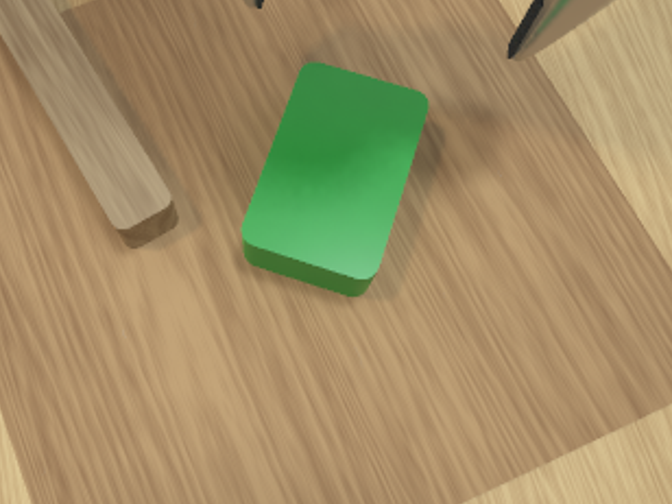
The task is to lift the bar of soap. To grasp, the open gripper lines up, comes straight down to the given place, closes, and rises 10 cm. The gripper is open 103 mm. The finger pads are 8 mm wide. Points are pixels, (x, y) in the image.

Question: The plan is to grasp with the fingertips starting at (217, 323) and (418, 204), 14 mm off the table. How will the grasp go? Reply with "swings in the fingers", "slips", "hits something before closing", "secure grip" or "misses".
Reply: slips
